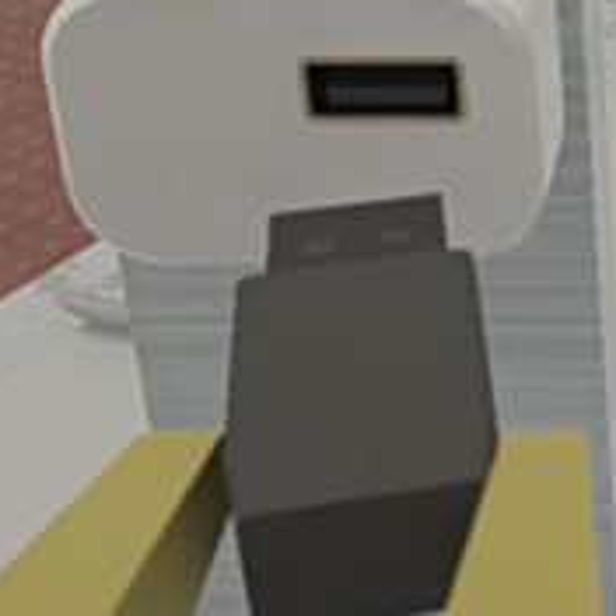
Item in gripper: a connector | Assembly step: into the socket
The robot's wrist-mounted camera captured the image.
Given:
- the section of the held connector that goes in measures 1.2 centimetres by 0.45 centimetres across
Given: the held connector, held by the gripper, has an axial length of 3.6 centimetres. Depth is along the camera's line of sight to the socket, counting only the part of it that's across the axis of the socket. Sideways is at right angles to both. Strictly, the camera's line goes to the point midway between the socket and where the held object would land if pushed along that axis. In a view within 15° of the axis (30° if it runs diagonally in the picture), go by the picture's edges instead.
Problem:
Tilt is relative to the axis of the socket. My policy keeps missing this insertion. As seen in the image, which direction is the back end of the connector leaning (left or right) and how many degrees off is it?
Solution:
Right, 12.5 degrees
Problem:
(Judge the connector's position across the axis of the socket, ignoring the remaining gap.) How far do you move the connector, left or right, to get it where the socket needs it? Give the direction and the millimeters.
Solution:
2.8 mm left
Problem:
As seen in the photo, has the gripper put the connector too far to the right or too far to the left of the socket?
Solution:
It has put it too far to the right.
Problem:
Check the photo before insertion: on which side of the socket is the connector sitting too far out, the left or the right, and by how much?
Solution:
The right, 2.8 mm
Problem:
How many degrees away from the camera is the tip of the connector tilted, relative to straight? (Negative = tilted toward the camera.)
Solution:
6.8°
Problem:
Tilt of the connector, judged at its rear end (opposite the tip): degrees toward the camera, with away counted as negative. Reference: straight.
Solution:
6.8°
